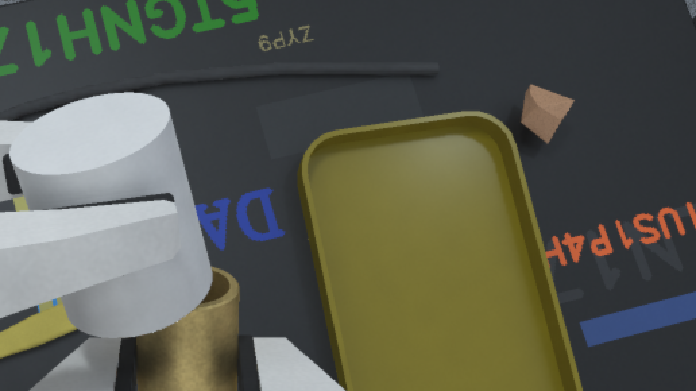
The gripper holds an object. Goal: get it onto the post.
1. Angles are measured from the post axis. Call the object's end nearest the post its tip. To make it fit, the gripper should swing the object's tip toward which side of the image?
Left

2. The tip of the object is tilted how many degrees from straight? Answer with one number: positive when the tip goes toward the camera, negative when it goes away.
-9°

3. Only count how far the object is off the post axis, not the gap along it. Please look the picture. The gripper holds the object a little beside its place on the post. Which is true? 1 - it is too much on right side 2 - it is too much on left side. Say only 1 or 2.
2

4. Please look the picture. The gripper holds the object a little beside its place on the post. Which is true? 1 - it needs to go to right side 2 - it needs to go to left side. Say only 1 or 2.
1

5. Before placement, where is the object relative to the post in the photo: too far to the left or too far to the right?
It's too far to the left.

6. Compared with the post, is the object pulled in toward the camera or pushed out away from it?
Pulled in

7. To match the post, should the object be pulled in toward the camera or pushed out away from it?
Pushed out

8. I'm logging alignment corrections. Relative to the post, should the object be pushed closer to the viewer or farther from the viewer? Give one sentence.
It should be pushed farther from the viewer.
